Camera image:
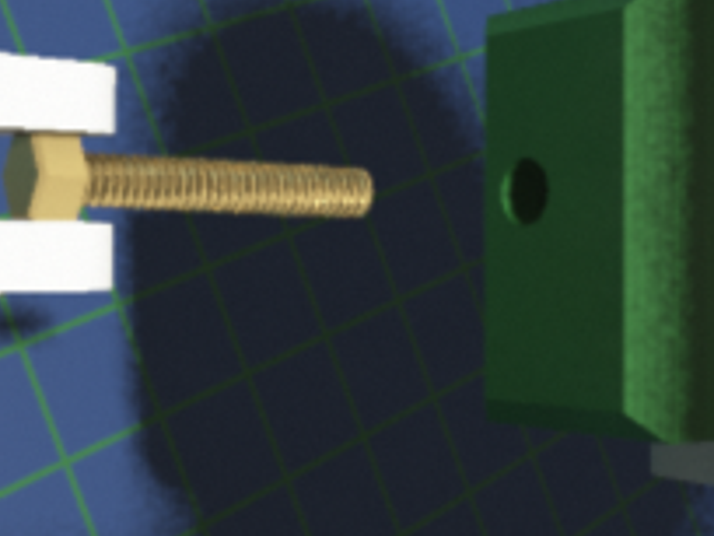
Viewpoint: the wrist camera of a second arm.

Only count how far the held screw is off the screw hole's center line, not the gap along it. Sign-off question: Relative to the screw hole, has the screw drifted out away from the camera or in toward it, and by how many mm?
Out away from the camera, 8 mm

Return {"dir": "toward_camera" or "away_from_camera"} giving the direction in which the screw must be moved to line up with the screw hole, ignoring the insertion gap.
{"dir": "toward_camera"}
